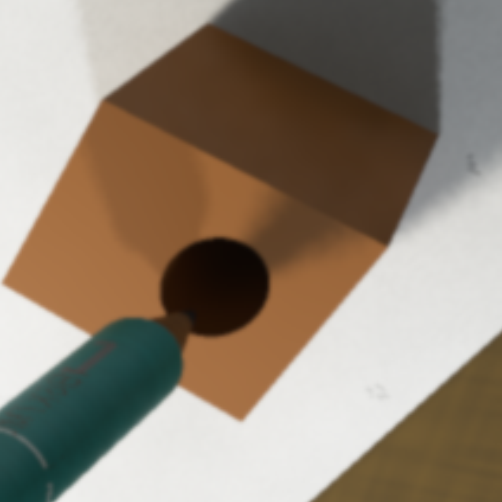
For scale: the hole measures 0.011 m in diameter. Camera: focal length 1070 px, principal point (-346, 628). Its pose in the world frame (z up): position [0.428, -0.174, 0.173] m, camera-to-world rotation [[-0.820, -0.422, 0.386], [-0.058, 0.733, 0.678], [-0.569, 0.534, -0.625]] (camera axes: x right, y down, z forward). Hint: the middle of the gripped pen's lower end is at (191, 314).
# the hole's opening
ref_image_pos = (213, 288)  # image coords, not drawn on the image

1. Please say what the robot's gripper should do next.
Swing the gripped pen's rear end 7.5 degrees right, pivoting on its leading end. Move the gripped pen 1.1 mm right and 2.9 mm up in the image. Then slide it straight in.
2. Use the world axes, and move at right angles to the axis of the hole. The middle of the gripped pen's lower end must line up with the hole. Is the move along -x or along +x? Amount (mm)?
-x, 0.9 mm
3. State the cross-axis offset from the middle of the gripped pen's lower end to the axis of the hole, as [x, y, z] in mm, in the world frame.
[-0.9, -3.0, 0.0]
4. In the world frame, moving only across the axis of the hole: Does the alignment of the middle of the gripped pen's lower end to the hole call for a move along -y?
yes
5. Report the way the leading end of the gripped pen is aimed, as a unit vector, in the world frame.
[-0.13, -0.03, -0.99]
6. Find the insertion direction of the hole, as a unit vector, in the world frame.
[0.00, 0.00, -1.00]
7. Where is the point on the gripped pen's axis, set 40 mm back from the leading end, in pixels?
(15, 464)
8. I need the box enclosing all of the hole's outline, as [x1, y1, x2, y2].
[159, 237, 270, 337]
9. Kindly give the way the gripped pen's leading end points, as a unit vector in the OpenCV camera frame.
[0.67, -0.50, 0.55]
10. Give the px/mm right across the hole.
9.8
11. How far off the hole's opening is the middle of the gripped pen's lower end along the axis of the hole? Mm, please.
1.1 mm
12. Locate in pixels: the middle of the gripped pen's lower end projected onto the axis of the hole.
(210, 291)
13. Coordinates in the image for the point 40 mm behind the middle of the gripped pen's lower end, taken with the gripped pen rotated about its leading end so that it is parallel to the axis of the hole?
(74, 475)
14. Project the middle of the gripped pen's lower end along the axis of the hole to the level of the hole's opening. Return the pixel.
(194, 311)
